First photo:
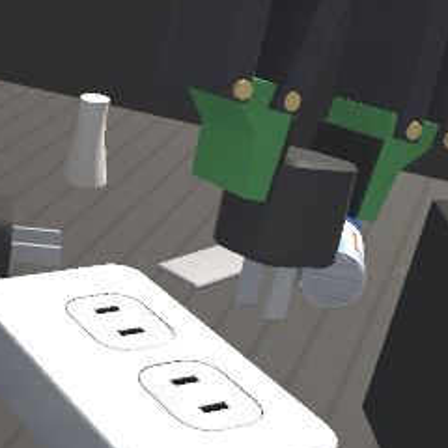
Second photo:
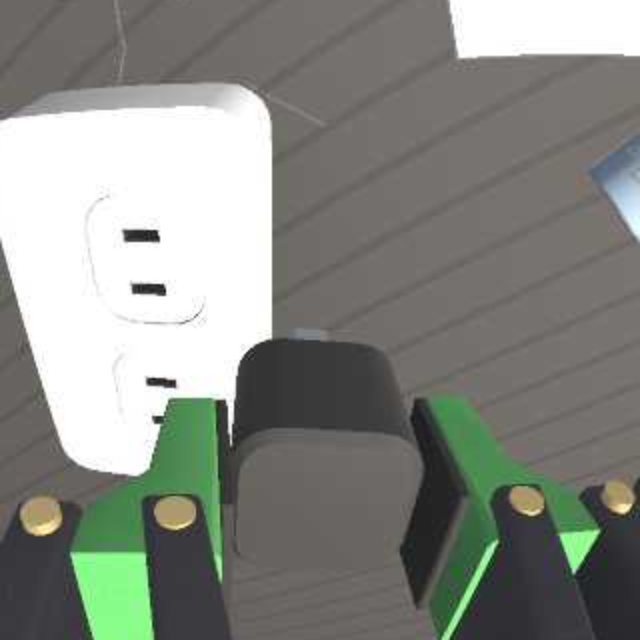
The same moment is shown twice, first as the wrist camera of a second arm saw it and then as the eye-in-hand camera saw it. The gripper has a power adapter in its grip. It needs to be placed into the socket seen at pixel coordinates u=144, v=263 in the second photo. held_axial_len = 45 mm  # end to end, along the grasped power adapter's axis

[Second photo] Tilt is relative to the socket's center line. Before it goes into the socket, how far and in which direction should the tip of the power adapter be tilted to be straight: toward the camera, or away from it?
11° toward the camera
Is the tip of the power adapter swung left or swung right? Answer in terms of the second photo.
It's swung left.
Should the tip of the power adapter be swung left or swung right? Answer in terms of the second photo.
It should be swung right.
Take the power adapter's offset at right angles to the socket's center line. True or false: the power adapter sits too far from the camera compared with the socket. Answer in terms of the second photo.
True
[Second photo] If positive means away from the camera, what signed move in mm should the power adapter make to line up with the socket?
-4.5 mm
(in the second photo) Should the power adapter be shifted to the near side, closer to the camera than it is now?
Yes
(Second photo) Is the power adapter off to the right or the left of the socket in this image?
The right
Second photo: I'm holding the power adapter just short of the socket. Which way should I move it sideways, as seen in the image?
Left.
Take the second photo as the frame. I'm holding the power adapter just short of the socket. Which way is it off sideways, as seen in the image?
Right.
